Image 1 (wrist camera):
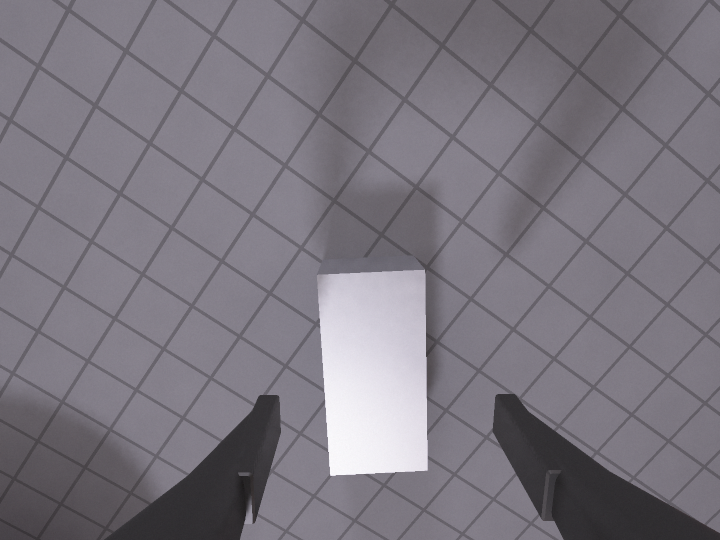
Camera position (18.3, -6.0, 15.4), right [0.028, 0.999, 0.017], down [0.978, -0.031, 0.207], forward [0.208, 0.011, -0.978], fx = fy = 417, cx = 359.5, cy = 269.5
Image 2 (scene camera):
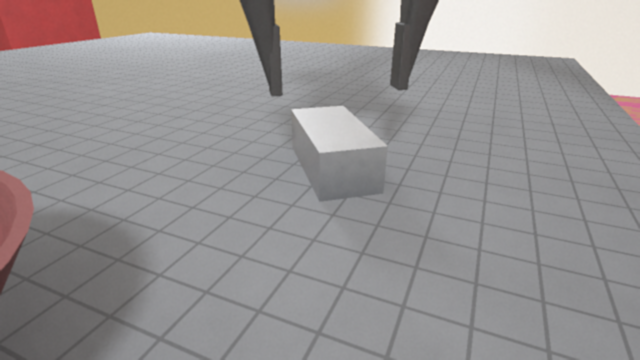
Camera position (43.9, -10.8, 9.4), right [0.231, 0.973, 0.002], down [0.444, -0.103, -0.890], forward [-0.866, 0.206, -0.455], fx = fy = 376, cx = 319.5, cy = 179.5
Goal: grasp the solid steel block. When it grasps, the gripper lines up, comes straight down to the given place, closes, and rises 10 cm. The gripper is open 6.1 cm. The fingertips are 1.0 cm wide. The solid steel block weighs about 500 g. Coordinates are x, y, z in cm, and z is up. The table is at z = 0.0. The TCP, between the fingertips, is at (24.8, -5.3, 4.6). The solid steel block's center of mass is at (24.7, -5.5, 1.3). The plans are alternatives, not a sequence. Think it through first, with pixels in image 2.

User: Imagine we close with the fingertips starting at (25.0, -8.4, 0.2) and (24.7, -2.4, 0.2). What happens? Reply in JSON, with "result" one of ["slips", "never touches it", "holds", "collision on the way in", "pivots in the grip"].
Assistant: Open fingertips: (283, 172) and (383, 160)
Their height above the table: 0.2 cm
Way in: clear.
The fingers overlap it by 2.4 cm from their tips.
Width at the pads: 3.3 cm
Once gripped, the pads press on it head-on.
Weight: about 500 g
Center of mass: (332, 147), 0.2 cm horizontally from the middle of where it's gripped
The pads can hold that.
Answer: {"result": "holds"}

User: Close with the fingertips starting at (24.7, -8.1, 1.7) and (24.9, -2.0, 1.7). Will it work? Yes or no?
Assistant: Open fingertips: (287, 145) and (392, 138)
Their height above the table: 1.7 cm
Way in: clear.
The fingers overlap it by 1.0 cm from their tips.
Width at the pads: 3.3 cm
Once gripped, the pads press on it head-on.
Weight: about 500 g
Center of mass: (332, 147), 0.1 cm horizontally from the middle of where it's gripped
The pads can hold that.
Answer: Yes

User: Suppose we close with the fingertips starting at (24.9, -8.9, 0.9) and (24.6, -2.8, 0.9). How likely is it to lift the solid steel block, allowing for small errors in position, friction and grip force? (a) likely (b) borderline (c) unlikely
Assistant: Open fingertips: (274, 160) and (376, 149)
Their height above the table: 0.9 cm
Way in: clear.
The fingers overlap it by 1.7 cm from their tips.
Width at the pads: 3.3 cm
Once gripped, the pads press on it head-on.
Weight: about 500 g
Center of mass: (332, 147), 0.1 cm horizontally from the middle of where it's gripped
The pads can hold that.
Answer: a

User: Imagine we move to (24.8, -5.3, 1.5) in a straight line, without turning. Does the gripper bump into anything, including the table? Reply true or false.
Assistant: Path of the gripper's tip: (339, 90) to (337, 144)
Height above the table: 4.6 cm to 1.5 cm
Nothing is in the way.
Answer: false

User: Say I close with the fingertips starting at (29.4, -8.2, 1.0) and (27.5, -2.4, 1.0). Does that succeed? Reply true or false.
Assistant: Open fingertips: (302, 198) and (403, 168)
Their height above the table: 1.0 cm
Way in: clear.
The fingers overlap it by 1.6 cm from their tips.
They meet a corner or a slope.
That's too steep for friction to hold.
Answer: false

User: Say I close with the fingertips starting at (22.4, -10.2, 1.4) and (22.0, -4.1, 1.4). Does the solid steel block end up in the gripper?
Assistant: Open fingertips: (246, 138) and (342, 128)
Their height above the table: 1.4 cm
Way in: a finger hits the solid steel block at (345, 107).
Answer: No
